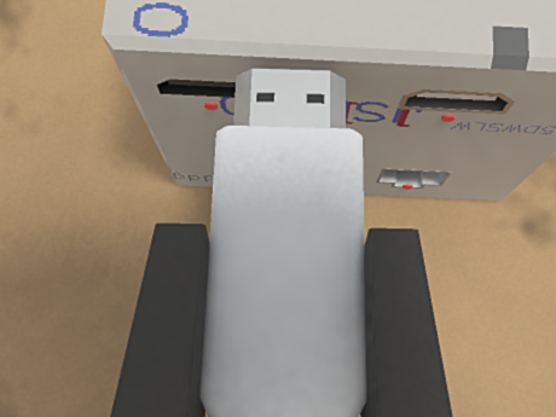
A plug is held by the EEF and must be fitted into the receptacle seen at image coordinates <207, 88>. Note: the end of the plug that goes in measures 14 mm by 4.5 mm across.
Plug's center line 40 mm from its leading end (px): (283, 396)
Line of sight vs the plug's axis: 58°
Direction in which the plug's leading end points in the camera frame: [0.02, -0.95, 0.32]
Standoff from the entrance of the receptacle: 2.0 mm
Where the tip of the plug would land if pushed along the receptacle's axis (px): (291, 63)

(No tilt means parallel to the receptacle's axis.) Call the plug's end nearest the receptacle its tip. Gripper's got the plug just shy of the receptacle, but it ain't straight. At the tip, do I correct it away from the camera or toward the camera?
Toward

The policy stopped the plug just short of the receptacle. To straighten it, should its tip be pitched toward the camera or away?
Its tip should be pitched toward the camera.

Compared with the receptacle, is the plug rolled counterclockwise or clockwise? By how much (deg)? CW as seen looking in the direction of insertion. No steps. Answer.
0°

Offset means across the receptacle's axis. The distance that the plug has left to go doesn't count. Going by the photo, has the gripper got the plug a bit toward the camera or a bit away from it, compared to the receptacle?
A bit toward the camera, 9.3 mm.
